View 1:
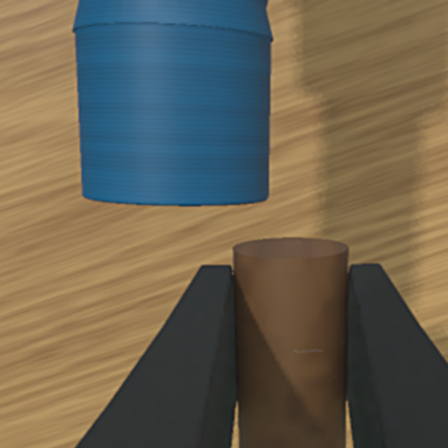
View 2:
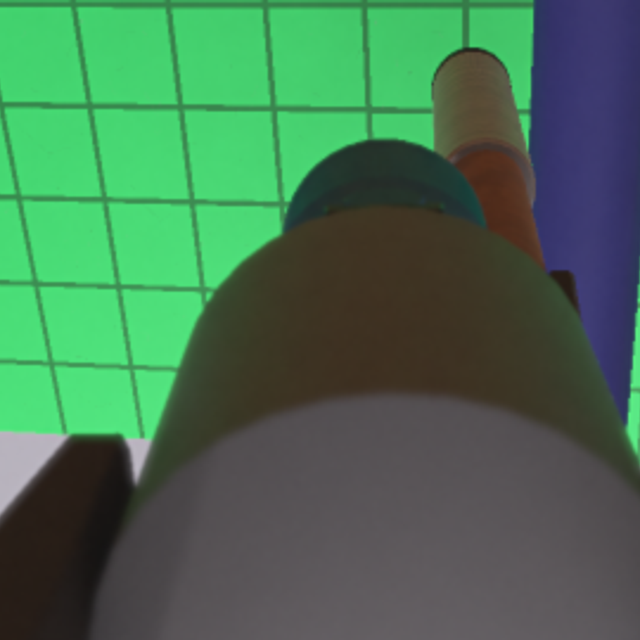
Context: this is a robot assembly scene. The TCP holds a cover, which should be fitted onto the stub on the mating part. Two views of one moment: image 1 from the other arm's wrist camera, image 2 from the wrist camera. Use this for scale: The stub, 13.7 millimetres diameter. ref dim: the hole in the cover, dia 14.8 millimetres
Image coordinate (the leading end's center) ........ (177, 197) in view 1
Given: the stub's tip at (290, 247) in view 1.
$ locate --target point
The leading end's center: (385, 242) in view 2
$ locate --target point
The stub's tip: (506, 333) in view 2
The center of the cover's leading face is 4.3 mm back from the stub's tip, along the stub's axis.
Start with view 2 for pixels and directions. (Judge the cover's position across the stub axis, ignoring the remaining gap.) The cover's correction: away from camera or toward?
Away from the camera.

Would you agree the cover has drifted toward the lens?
Yes

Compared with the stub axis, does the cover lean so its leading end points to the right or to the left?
Left

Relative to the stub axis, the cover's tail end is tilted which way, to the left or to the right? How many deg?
2° right

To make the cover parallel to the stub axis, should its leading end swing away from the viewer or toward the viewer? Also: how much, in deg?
2° toward

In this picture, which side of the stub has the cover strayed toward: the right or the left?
It has strayed toward the left.
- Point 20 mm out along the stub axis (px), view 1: (289, 66)
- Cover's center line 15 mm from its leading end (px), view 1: (175, 78)
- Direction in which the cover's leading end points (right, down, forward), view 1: [-0.03, 0.97, 0.25]
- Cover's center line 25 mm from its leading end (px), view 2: (386, 311)
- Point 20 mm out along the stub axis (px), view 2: (515, 399)
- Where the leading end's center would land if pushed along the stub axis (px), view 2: (385, 231)
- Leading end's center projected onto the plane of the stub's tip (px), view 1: (178, 229)

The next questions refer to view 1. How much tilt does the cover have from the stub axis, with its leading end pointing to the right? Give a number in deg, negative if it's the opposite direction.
-2

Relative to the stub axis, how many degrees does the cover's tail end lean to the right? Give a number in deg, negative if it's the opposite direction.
2
